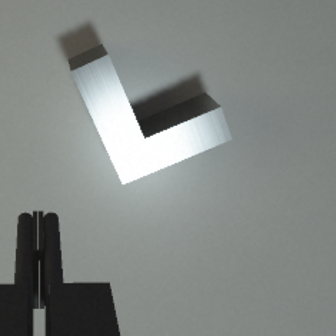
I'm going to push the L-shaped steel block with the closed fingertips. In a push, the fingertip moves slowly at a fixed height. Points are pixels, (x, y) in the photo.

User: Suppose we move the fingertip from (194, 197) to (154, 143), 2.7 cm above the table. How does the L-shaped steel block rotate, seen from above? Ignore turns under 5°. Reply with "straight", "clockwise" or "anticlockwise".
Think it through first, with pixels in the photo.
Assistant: In the photo, it goes mostly up.
The center of mass is at (138, 120). Projected to the push's height, it's at (142, 126).
The push's line passes through the center of mass.
Pushing up, through the center of mass, slides it with almost no turn.
Answer: straight
